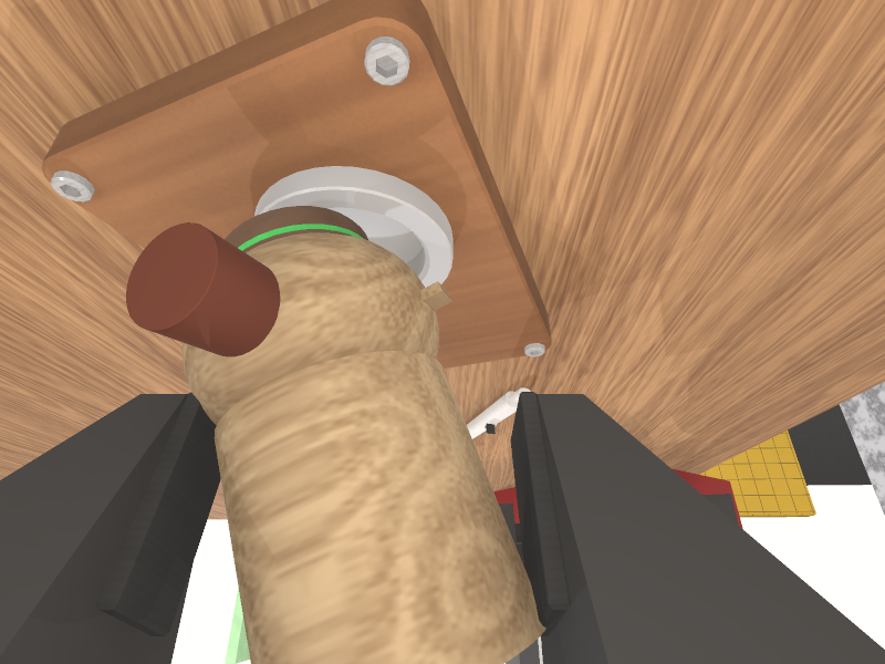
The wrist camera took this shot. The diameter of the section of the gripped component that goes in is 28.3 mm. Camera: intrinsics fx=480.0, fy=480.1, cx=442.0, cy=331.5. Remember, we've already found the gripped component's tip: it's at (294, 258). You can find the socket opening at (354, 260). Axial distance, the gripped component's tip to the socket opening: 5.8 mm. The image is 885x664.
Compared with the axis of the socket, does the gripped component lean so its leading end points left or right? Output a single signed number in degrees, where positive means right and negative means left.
-20
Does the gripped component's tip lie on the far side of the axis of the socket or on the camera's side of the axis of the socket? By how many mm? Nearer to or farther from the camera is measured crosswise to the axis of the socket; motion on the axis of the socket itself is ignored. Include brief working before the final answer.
Leading end at (294, 258), socket at (354, 260)
Gap along the axis ≈ 5.8 mm
Pushed straight in, it lands at (299, 234)
Its miss has a component of 16.0 px towards the camera
Scale that way ≈ 3.02 px/mm
Offset = 16.0 / 3.02 = 5.3 mm
=> 5.3 mm to the camera's side
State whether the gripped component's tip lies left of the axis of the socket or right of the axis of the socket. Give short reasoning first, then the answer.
Leading end at (294, 258), socket at (354, 260)
Gap along the axis ≈ 5.8 mm
Pushed straight in, it lands at (299, 234)
Its miss has a component of 58.2 px left
Scale that way ≈ 5.17 px/mm
Offset = 58.2 / 5.17 = 11.3 mm
=> left
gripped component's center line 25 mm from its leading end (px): (328, 375)
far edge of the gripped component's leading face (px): (294, 300)
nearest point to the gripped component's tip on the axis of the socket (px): (351, 283)
